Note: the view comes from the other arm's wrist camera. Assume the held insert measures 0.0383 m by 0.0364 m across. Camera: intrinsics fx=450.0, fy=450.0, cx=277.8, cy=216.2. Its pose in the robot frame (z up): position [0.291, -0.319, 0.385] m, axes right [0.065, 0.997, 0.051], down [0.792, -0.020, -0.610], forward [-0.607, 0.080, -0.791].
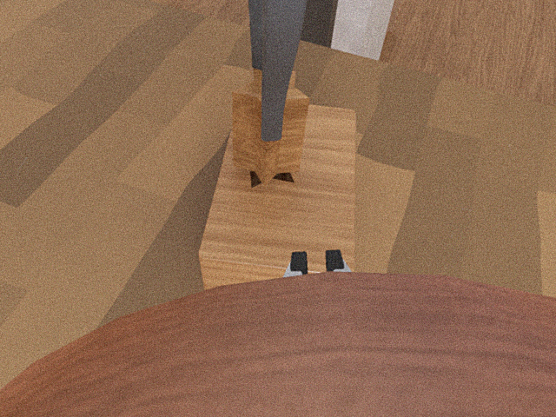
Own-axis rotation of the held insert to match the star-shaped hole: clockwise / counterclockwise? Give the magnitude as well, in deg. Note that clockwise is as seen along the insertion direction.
Clockwise, 22°

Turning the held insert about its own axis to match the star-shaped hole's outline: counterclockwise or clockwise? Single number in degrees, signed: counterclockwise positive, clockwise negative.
-22

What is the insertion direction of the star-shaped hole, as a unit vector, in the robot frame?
[0.00, 0.00, -1.00]

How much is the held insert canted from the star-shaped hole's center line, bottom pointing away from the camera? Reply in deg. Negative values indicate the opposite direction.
-2

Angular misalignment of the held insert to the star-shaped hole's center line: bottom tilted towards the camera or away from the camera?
Towards

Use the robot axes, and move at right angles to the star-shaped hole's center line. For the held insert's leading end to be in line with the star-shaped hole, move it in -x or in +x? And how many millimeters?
-x, 0.2 mm

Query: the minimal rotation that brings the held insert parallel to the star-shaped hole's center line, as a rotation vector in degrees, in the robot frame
[1, 2, 0]
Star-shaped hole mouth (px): (267,163)
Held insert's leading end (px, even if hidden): (266,163)
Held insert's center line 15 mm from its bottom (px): (268,143)
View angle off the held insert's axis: 46°
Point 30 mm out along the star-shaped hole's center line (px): (269,124)
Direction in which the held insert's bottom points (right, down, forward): [-0.07, 0.64, 0.77]
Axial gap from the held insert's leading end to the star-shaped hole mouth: 0.8 mm
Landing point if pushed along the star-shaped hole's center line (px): (266,164)
